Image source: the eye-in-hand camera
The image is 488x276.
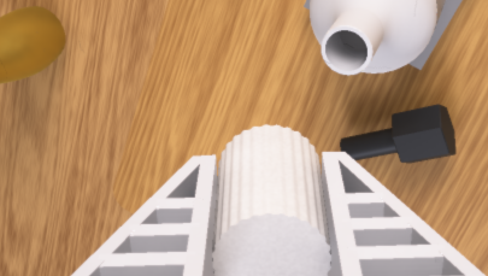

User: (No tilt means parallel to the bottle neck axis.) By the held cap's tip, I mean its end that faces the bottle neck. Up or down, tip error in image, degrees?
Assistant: Up 5°
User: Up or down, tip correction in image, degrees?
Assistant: Down 5°
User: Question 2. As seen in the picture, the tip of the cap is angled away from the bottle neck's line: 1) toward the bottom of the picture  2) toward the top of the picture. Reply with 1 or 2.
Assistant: 2
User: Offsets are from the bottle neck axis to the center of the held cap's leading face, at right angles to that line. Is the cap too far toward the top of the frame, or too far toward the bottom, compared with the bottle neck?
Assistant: Too far toward the top
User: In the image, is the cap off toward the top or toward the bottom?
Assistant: Top
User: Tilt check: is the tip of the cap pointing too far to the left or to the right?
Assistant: left
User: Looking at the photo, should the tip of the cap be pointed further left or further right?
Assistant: It should be pointed further right.
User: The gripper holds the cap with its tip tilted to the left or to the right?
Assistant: The tip is tilted to the left.
